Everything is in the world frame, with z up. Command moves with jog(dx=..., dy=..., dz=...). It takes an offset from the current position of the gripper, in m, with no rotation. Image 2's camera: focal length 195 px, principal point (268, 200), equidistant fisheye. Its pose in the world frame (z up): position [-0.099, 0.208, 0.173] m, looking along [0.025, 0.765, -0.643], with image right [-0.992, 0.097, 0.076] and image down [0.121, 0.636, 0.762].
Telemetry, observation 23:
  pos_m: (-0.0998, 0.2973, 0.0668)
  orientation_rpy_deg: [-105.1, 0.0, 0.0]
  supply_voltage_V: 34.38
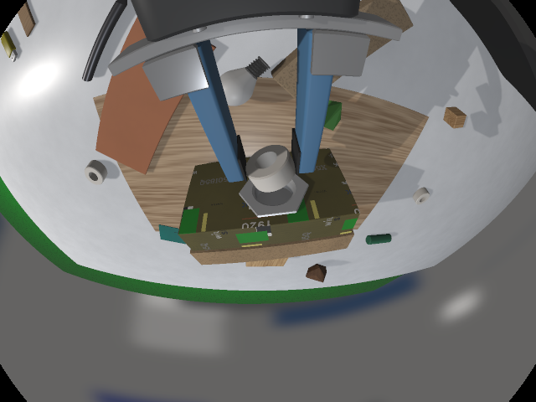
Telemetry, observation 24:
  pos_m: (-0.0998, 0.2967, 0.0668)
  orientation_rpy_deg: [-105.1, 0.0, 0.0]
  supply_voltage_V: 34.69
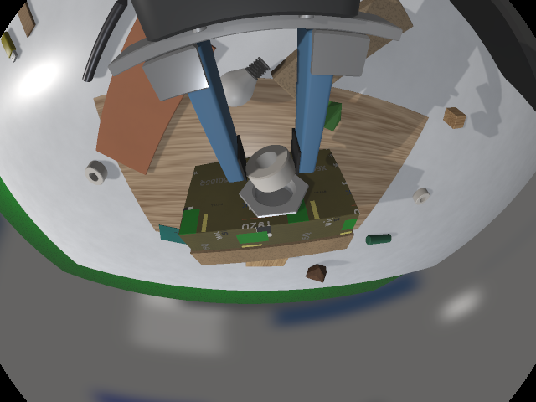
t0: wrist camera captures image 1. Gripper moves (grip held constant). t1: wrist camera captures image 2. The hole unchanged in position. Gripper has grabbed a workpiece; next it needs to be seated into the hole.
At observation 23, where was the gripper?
(-0.0998, 0.2973, 0.0668)
